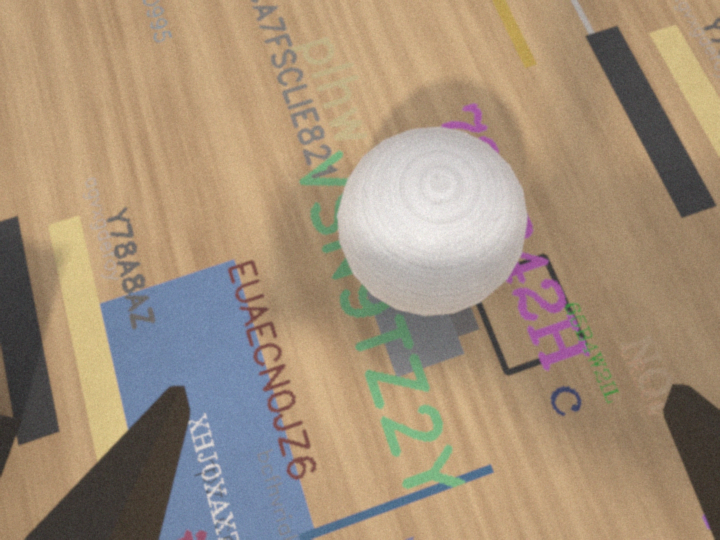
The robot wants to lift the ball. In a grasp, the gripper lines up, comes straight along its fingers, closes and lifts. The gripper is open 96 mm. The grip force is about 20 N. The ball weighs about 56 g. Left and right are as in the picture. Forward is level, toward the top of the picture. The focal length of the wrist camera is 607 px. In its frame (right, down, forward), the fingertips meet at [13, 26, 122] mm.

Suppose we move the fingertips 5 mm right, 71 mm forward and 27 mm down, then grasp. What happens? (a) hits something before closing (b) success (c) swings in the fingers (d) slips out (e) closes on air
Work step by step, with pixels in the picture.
Open fingertips: [255, 146] and [603, 142]
Their height above the table: 49 mm
Way in: clear.
The fingers overlap it by 16 mm from their tips.
They meet a corner or a slope.
That's too steep for friction to hold.
Answer: d

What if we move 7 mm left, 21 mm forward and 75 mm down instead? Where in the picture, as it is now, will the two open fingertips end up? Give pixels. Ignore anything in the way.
[238, 350] and [530, 349]

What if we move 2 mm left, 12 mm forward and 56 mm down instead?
[238, 371] and [565, 371]

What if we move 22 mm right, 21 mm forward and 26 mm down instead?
[312, 322] and [698, 320]
